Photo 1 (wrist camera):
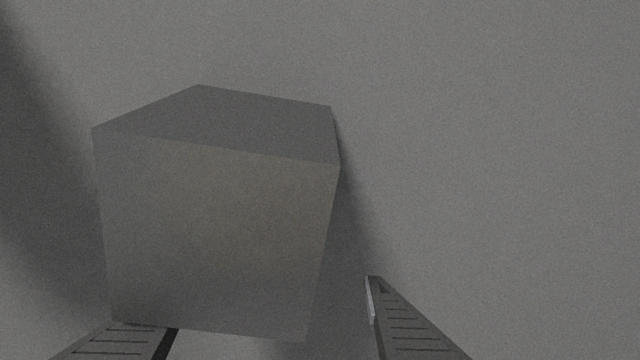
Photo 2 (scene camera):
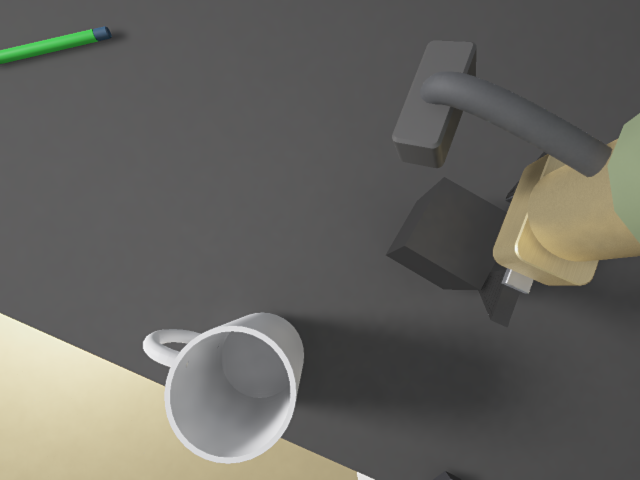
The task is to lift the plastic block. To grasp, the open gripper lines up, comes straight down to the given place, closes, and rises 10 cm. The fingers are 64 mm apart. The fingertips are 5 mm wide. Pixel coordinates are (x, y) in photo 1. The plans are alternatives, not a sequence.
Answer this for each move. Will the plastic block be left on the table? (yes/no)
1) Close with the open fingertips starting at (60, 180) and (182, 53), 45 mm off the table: yes
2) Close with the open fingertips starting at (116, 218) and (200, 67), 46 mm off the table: yes
